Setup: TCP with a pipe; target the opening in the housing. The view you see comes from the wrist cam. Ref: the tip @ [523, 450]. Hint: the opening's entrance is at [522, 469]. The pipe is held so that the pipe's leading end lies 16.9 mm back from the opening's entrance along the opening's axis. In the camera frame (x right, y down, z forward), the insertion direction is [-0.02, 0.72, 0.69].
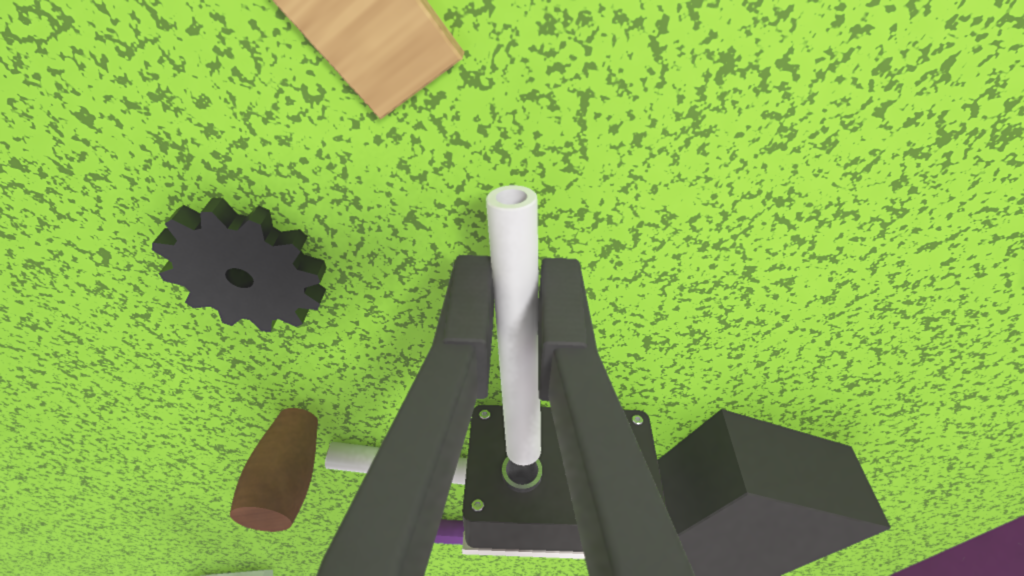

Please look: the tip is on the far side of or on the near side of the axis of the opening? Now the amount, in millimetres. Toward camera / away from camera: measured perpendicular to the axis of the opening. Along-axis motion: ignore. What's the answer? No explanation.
Near side, 1.7 mm
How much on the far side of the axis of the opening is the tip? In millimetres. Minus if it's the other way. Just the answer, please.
-1.7
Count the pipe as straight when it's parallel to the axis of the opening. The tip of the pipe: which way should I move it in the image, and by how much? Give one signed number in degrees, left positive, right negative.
4°
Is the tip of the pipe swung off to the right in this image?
Yes.
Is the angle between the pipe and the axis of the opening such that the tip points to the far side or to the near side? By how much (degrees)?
Near side, 5°
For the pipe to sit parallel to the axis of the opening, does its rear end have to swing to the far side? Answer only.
No
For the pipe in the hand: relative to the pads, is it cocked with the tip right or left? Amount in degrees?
Right, 4°
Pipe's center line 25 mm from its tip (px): [521, 403]
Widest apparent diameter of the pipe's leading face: 34 px
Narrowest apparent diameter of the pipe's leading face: 29 px
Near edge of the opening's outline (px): [521, 484]
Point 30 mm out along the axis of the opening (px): [524, 425]
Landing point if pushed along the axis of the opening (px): [522, 473]
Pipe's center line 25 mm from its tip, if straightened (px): [526, 409]
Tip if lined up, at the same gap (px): [523, 445]
